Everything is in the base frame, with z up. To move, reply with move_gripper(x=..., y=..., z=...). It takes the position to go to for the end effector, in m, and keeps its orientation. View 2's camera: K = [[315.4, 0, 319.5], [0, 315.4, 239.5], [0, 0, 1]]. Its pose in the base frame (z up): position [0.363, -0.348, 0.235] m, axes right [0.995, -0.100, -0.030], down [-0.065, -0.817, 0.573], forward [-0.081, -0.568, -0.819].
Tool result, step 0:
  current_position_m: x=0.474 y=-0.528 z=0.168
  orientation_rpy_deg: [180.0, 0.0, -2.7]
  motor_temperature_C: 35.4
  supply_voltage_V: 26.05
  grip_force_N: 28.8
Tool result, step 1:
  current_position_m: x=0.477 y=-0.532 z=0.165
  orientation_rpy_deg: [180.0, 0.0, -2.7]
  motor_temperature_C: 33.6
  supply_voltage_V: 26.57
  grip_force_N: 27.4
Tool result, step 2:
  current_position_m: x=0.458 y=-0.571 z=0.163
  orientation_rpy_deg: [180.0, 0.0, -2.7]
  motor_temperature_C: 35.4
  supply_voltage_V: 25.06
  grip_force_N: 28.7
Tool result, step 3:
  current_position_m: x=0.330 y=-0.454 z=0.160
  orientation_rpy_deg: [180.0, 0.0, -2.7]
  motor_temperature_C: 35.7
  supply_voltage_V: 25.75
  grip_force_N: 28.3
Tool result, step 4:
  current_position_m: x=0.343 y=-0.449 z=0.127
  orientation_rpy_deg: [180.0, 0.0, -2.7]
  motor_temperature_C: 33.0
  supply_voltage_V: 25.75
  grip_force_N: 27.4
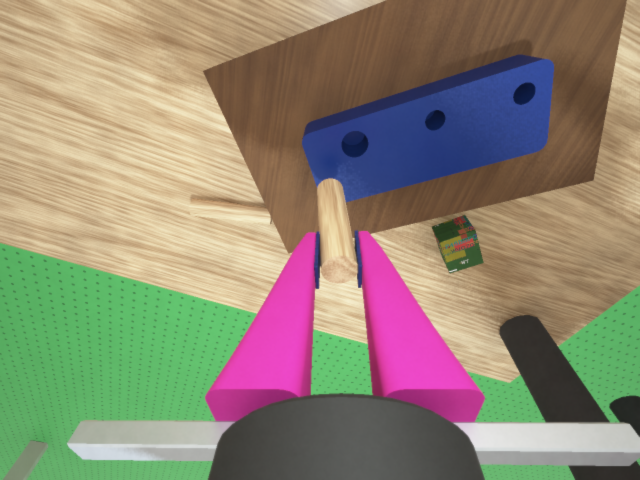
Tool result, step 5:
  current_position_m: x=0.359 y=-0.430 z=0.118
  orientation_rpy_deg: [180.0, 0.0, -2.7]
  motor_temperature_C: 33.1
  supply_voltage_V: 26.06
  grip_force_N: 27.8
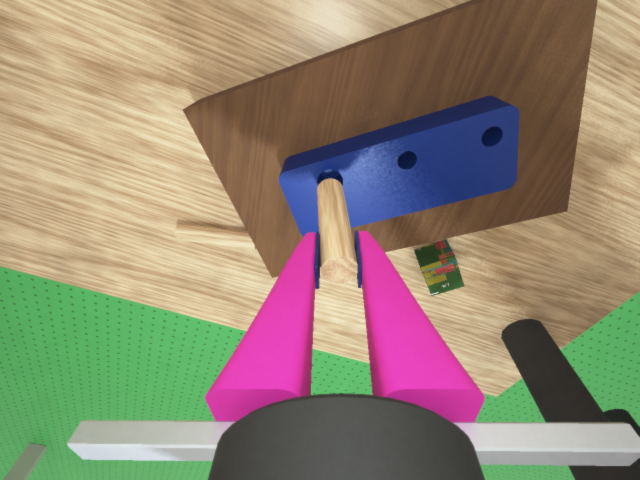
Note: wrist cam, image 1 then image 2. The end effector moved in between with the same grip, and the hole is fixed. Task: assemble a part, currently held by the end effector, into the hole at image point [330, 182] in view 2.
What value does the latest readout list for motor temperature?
33.1 C

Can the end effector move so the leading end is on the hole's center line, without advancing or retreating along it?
move_gripper(x=0.359, y=-0.430, z=0.118)

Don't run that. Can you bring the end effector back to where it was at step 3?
move_gripper(x=0.330, y=-0.454, z=0.160)
